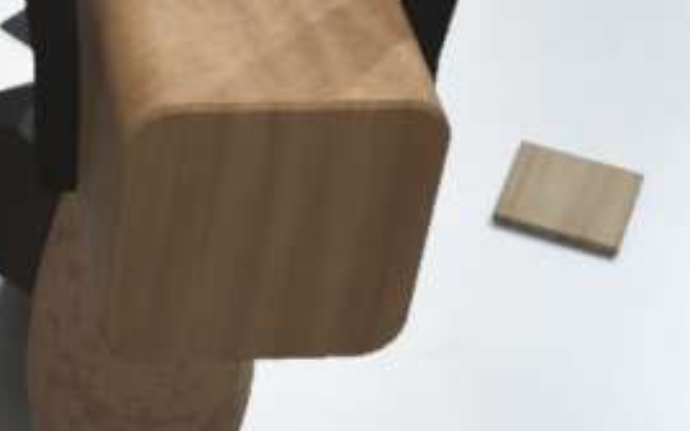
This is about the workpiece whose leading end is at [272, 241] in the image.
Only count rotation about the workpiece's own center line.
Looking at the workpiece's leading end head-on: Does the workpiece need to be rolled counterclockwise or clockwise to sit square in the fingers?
counterclockwise
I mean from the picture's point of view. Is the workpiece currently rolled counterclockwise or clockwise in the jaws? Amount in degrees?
3° clockwise
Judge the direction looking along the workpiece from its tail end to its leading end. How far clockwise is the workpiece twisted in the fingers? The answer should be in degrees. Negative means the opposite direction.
-3
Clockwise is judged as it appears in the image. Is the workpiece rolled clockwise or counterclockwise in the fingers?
clockwise
